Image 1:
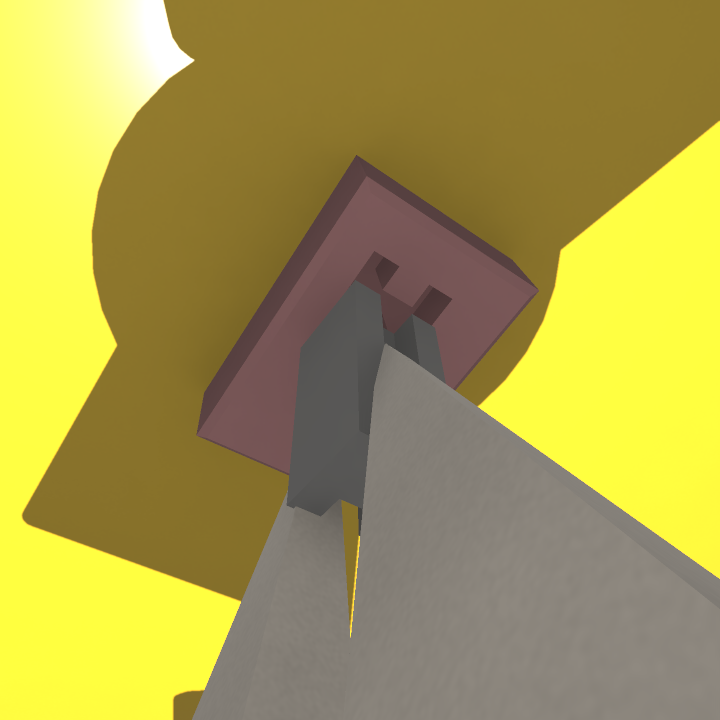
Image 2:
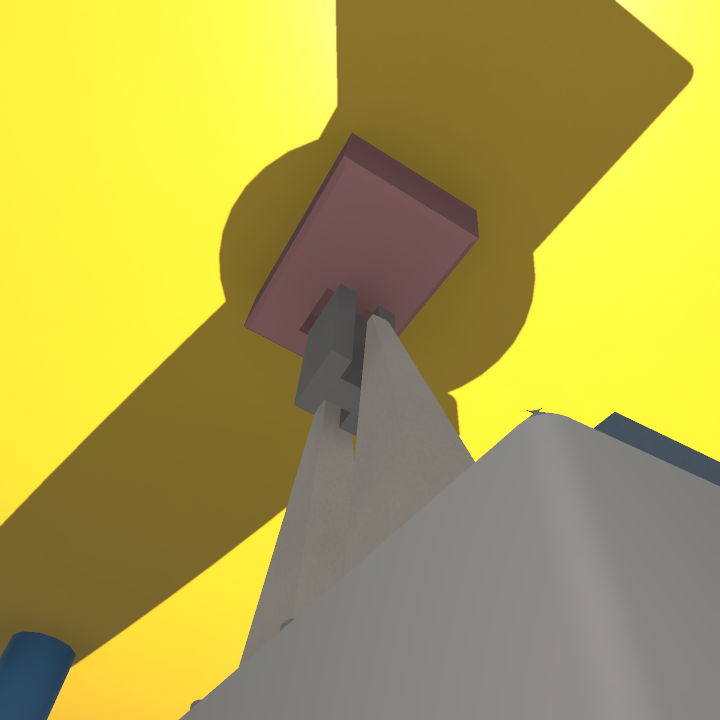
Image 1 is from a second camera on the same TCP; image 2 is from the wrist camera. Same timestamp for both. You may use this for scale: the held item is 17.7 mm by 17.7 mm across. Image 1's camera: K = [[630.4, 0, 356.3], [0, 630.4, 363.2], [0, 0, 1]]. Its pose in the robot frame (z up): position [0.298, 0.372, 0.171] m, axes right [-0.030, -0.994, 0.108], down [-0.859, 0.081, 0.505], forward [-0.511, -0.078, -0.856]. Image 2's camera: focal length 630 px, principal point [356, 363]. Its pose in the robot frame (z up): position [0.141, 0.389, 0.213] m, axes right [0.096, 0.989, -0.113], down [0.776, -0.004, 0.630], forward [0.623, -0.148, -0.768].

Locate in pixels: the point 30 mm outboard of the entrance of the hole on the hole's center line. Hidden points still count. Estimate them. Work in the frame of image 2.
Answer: [323, 393]
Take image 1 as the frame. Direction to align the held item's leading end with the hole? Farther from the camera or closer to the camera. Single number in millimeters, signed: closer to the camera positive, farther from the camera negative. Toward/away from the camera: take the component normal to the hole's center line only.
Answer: +1.7
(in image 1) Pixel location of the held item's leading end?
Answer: [367, 337]
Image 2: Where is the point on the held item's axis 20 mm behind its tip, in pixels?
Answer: [348, 359]
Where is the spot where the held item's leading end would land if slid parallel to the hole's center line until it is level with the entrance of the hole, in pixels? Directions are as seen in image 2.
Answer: [352, 315]
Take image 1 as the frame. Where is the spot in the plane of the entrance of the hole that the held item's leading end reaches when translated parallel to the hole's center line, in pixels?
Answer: [364, 328]
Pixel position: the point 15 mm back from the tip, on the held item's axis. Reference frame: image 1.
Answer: [369, 391]
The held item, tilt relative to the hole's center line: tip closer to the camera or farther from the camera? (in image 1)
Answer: Closer
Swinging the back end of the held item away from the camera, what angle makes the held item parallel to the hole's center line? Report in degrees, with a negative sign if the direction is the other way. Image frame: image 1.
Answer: -6
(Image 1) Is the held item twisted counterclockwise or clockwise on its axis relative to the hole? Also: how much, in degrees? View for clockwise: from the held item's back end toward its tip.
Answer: 1 deg clockwise
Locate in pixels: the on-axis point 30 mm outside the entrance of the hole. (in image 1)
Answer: [416, 404]
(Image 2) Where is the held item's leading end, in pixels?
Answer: [351, 323]
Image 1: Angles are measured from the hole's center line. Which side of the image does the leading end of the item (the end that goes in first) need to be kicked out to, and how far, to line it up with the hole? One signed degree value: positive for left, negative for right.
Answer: 7°
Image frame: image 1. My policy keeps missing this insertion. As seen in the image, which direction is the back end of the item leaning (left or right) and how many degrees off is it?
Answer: Left, 7 degrees
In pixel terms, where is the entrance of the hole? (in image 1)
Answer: [386, 313]
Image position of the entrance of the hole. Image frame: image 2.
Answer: [339, 324]
